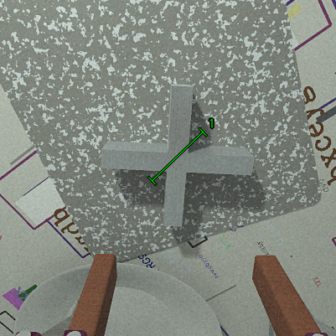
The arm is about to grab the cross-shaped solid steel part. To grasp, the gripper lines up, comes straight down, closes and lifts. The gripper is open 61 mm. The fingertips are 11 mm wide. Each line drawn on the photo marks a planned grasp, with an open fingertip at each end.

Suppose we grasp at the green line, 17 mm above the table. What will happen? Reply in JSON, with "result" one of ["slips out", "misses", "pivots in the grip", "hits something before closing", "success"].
{"result": "success"}
